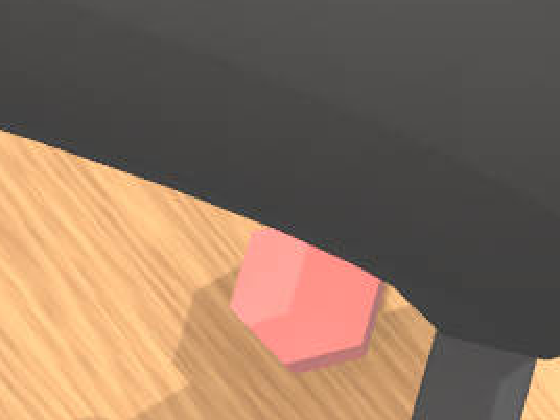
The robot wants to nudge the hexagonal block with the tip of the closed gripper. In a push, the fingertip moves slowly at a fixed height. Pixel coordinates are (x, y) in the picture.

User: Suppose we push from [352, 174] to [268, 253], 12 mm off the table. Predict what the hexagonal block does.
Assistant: It slides, and turns counterclockwise by about 35° (seen from above).
